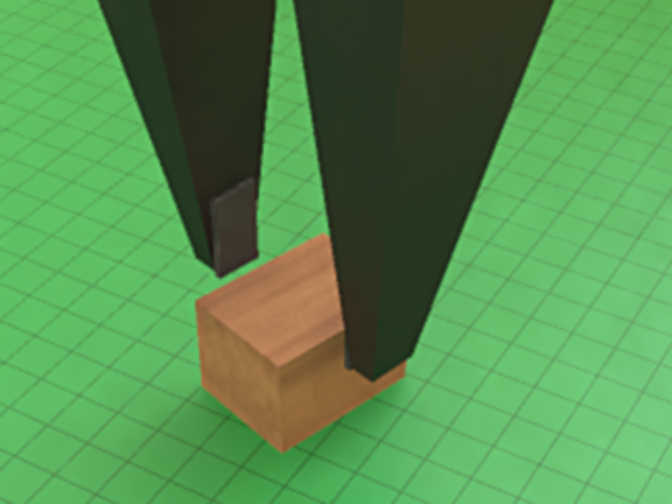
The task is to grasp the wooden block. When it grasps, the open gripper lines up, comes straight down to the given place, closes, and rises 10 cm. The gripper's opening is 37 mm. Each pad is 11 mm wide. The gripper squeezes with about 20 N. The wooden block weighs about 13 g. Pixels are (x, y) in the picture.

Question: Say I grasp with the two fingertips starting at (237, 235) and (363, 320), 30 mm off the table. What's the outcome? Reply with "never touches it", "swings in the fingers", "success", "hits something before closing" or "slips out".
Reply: never touches it
